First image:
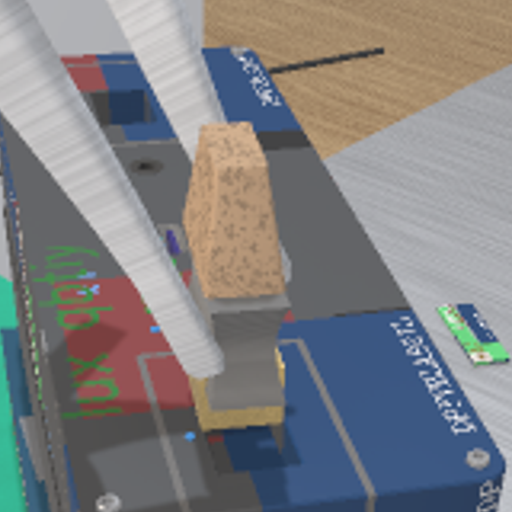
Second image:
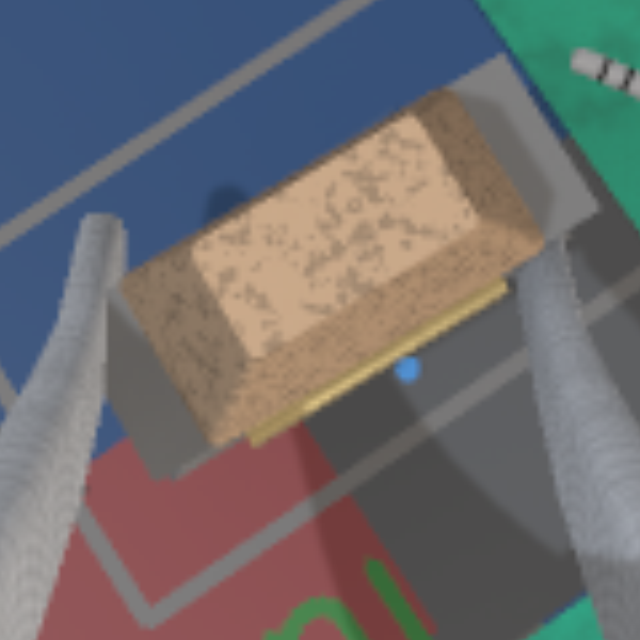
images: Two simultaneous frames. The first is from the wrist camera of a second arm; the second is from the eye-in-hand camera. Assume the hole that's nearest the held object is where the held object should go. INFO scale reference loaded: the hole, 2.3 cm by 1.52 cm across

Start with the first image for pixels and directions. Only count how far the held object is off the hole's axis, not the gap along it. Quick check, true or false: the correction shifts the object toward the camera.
True
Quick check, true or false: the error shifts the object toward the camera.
False
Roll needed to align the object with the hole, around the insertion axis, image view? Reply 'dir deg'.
ccw 3.0
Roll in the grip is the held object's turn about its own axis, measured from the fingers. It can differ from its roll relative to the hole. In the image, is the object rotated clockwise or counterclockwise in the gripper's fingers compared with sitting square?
counterclockwise
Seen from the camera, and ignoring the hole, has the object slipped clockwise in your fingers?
No
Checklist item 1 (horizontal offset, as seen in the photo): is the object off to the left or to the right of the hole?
Left
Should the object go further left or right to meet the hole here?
right
